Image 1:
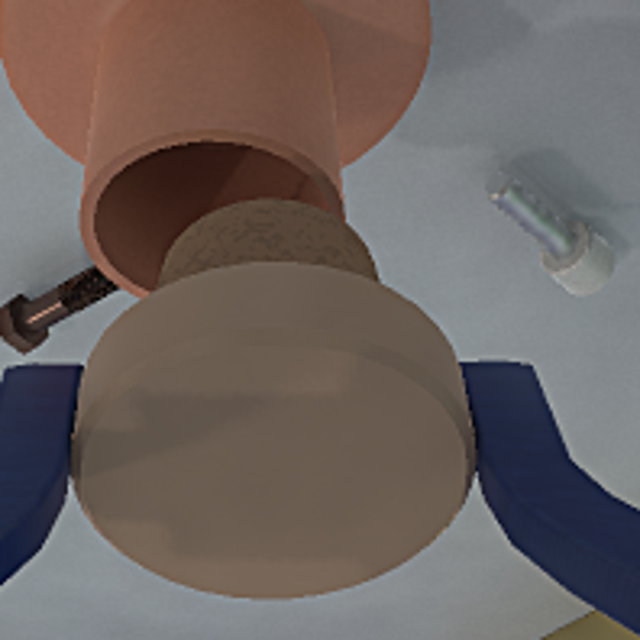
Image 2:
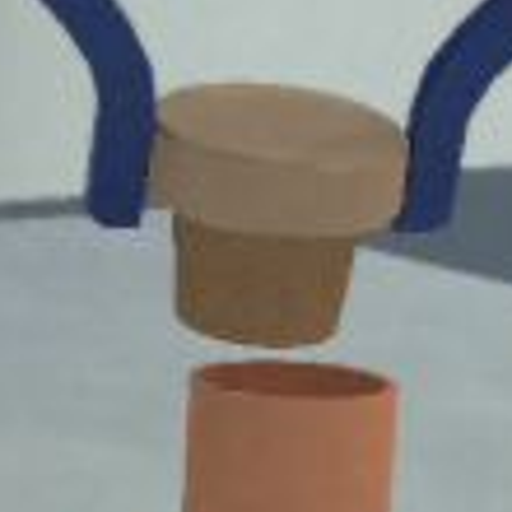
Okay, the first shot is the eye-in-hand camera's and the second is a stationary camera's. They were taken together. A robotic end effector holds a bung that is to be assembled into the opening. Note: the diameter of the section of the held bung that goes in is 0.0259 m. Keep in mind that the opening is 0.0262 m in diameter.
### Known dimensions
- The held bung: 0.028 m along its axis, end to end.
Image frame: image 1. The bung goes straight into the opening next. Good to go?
Not yet. Tilt the bung's rear end 10° away from the viewer, pivoting on its leading end. Shift the bung 6.0 mm to the left. Then guide it straight in.
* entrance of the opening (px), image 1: (212, 228)
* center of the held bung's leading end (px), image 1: (268, 286)
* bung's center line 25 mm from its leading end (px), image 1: (273, 460)
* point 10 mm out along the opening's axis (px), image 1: (211, 297)
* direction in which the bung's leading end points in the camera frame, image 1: [0.01, -0.47, 0.88]
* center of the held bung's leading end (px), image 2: (255, 318)
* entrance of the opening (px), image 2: (294, 379)
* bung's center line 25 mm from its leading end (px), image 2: (275, 144)
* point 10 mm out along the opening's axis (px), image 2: (298, 308)
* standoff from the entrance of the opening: 8.4 mm
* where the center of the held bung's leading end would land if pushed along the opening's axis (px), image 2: (252, 379)
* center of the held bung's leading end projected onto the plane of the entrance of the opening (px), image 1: (266, 229)
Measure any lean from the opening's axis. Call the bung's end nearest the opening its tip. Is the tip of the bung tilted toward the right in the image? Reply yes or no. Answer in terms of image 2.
no
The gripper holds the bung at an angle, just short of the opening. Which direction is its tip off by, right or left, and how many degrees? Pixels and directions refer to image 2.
Left, 3 degrees
